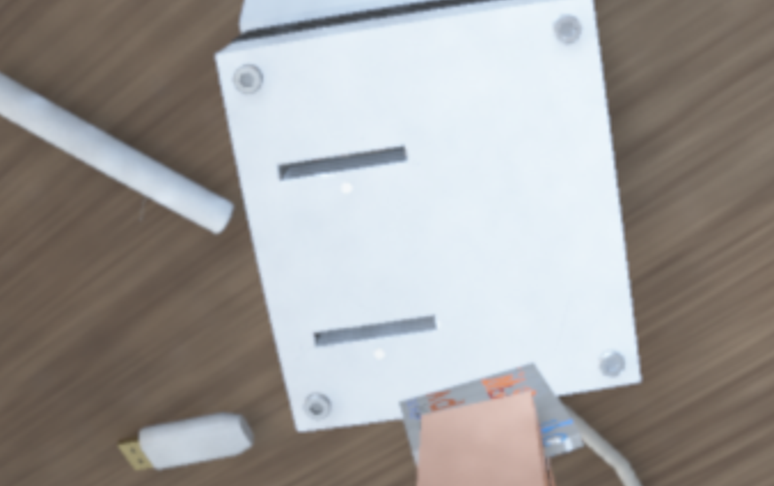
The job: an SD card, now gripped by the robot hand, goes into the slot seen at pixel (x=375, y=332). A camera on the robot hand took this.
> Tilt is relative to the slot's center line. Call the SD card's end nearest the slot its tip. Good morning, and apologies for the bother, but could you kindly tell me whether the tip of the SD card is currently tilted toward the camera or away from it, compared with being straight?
Away
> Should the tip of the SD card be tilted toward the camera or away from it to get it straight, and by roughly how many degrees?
Toward the camera, 5.1°
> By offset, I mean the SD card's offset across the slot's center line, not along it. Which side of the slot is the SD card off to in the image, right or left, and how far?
Right, 18 mm
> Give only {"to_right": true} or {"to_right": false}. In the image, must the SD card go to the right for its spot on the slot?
{"to_right": false}
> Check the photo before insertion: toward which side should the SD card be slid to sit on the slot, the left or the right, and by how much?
The left, 18 mm
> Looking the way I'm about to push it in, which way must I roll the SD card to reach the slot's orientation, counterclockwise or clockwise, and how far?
Clockwise, 4.7°.
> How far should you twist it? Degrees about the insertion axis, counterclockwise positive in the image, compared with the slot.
-4.7
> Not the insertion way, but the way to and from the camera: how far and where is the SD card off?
6 mm too close to the camera
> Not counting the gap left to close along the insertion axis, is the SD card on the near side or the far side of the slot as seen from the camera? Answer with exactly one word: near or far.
near
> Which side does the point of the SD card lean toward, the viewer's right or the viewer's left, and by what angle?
The viewer's left, 8.3°
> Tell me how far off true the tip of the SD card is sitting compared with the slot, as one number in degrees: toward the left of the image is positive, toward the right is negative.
8.3°
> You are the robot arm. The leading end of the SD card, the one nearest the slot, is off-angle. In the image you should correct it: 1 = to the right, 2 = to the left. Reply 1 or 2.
1
